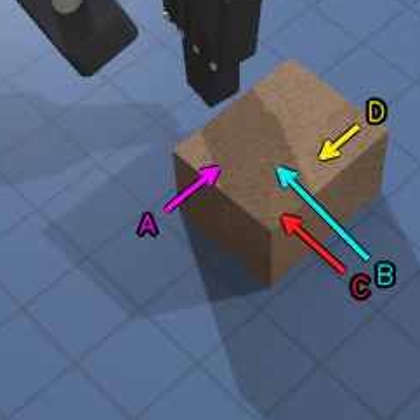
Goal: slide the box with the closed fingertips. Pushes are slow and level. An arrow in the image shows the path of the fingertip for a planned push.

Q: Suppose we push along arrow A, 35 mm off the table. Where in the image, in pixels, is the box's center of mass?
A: [280, 171]

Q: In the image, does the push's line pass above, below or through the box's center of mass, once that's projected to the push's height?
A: Above it

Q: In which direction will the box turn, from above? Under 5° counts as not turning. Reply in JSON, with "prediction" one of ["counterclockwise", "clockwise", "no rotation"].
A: {"prediction": "clockwise"}
